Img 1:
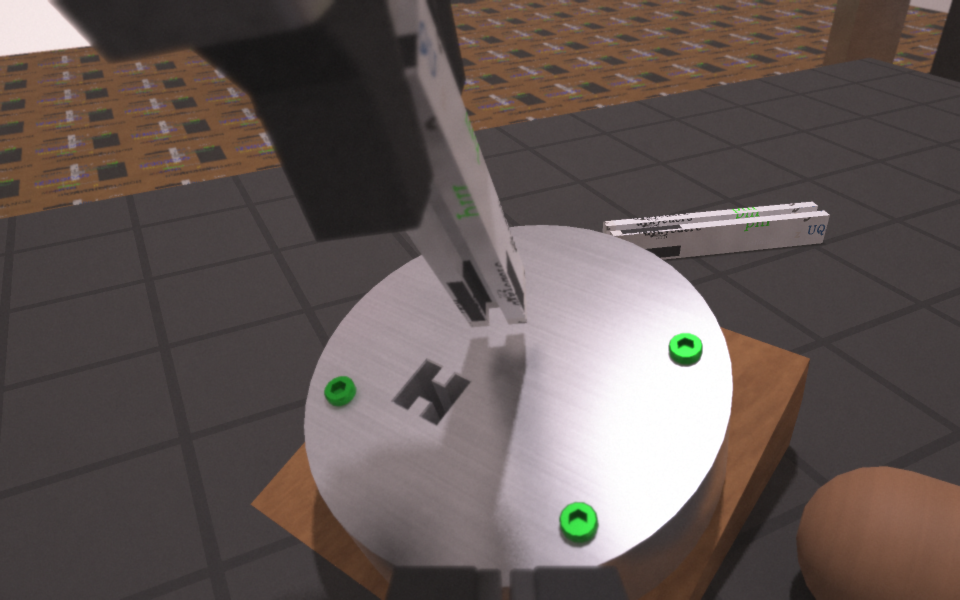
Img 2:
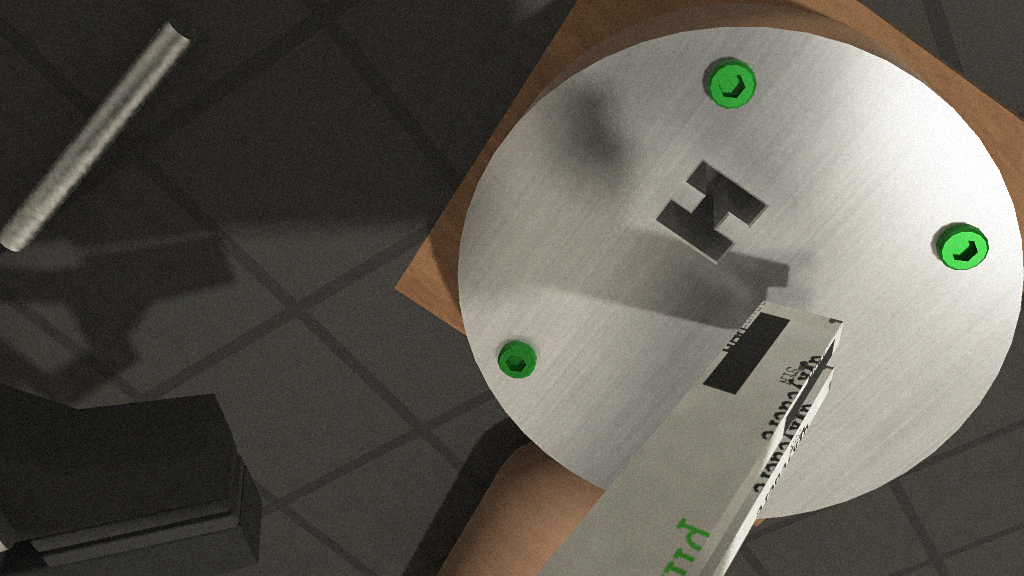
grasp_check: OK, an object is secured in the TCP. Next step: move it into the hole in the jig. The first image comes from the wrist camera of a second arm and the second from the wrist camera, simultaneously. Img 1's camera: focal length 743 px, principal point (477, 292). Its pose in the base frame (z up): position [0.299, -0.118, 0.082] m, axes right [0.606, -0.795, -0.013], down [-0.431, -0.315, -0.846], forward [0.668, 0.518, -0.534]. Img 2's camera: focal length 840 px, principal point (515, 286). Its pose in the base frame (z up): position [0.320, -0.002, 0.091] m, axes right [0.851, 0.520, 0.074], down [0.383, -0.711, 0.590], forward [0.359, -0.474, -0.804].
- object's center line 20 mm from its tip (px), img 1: (478, 260)
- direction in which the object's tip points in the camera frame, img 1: [0.20, 0.34, 0.92]
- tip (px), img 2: (796, 344)
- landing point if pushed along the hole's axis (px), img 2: (790, 311)
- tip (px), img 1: (498, 298)
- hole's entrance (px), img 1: (431, 390)
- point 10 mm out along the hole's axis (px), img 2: (709, 238)

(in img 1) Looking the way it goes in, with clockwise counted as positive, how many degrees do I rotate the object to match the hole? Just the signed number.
+32

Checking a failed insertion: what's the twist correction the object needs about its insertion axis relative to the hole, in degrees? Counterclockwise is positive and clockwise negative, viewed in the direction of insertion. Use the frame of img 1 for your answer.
-32°
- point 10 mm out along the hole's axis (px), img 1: (418, 361)
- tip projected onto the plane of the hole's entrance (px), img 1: (507, 331)
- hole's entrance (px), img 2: (709, 213)

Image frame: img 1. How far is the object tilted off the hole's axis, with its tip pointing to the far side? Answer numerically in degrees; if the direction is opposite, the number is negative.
+21

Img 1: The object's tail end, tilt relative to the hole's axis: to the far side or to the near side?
near side
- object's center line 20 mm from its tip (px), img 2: (748, 413)

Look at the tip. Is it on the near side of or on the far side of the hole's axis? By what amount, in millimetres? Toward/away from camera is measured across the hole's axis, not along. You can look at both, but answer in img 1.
8 mm to the far side

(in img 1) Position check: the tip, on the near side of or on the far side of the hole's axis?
far side

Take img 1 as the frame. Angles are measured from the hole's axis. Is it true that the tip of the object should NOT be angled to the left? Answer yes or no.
no

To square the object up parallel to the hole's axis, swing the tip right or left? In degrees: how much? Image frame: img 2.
21° left

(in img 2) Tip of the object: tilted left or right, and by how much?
Right by 21°
